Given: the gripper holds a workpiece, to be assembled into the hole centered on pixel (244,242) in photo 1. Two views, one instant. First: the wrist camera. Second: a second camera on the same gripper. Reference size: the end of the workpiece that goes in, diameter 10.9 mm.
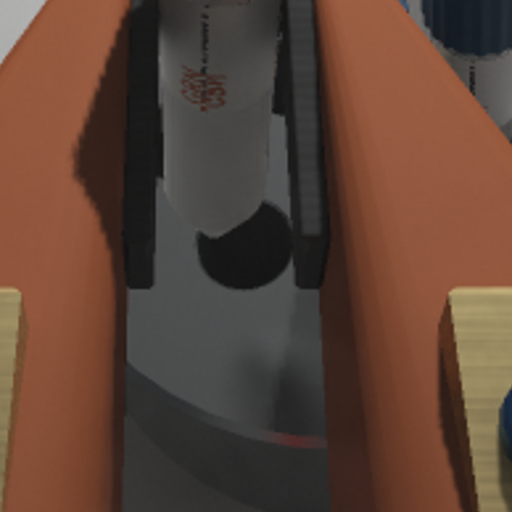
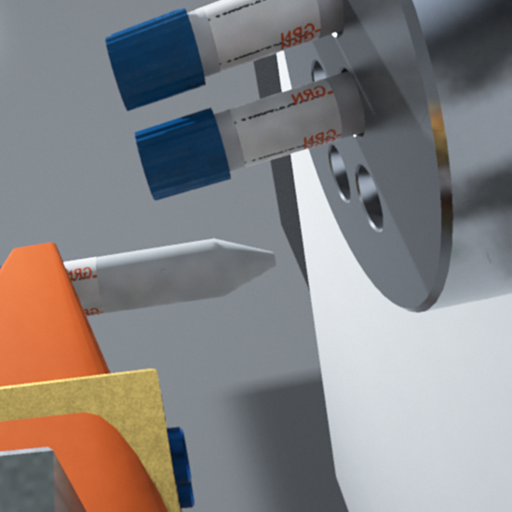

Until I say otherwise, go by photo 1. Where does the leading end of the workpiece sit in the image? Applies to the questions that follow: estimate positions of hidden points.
(214, 226)
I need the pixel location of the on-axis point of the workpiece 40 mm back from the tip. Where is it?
(219, 12)
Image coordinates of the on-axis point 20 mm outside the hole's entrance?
(223, 162)
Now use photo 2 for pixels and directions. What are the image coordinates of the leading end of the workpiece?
(273, 259)
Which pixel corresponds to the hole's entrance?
(368, 198)
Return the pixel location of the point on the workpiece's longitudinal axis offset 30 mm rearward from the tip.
(111, 283)
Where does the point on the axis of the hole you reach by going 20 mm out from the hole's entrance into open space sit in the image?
(255, 227)
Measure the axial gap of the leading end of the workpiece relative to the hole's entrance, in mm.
19 mm
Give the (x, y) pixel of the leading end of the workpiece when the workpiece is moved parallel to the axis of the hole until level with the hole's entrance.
(384, 232)
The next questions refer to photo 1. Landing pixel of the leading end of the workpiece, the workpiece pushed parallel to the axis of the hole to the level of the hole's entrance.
(234, 298)
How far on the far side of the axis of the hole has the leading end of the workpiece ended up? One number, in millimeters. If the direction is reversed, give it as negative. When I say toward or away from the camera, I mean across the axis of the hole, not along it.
-7
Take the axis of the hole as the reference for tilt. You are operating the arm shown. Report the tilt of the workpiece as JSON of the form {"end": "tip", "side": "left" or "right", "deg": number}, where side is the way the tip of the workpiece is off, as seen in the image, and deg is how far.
{"end": "tip", "side": "left", "deg": 9}
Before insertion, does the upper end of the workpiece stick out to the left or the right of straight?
right
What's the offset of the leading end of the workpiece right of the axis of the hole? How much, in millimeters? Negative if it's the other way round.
-3
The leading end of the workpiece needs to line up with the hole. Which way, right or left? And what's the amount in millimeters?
Right, 3 mm
